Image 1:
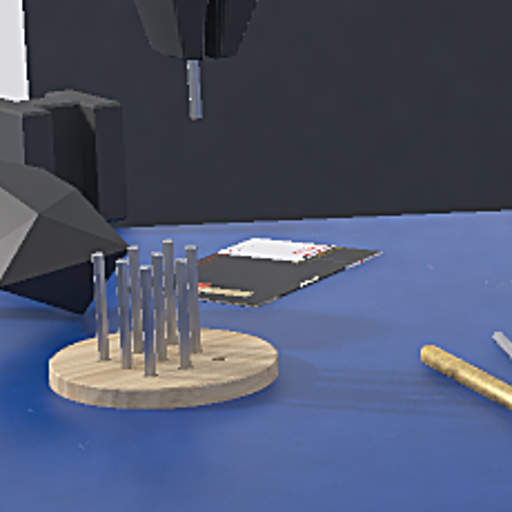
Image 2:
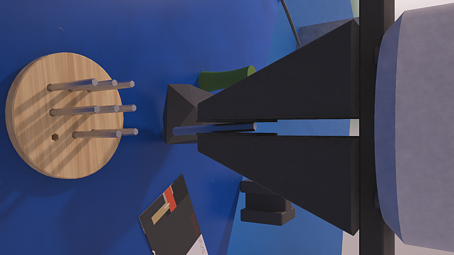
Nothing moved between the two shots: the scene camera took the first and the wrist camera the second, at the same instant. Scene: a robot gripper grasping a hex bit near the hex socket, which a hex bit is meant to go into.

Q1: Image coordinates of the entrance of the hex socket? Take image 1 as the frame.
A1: [219, 358]
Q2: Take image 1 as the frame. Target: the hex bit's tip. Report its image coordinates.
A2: [196, 117]
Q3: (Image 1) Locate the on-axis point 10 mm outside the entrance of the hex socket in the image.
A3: [218, 325]
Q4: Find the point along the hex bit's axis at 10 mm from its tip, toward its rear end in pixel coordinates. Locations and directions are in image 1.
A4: [194, 82]
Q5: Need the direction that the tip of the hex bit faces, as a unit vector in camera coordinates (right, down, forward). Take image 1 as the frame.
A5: [0.03, 0.96, 0.29]
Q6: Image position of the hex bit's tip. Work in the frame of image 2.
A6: [174, 131]
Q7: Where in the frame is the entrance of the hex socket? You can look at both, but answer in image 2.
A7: [55, 137]
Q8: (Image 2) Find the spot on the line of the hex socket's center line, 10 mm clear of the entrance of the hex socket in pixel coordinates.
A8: [68, 136]
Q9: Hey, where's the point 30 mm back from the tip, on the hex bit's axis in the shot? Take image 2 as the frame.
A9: [240, 127]
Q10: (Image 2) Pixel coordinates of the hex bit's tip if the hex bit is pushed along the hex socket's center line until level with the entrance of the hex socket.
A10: [63, 134]
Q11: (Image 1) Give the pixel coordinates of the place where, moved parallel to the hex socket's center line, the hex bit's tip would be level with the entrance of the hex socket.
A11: [207, 356]
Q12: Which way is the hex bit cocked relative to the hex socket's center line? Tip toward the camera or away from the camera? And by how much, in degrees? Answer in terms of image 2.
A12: 0°
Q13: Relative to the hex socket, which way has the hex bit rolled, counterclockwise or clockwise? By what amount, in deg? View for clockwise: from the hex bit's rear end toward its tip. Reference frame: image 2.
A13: Unclear from this view: probably between 14° clockwise and 22° counterclockwise. A closer look or another angle would help.
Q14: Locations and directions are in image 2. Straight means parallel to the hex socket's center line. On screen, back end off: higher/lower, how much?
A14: Higher, 2°
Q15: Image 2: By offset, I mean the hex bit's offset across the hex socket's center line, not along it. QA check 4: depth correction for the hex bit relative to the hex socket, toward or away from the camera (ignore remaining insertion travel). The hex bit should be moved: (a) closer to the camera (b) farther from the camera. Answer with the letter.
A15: a
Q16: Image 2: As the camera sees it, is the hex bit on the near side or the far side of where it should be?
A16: the far side
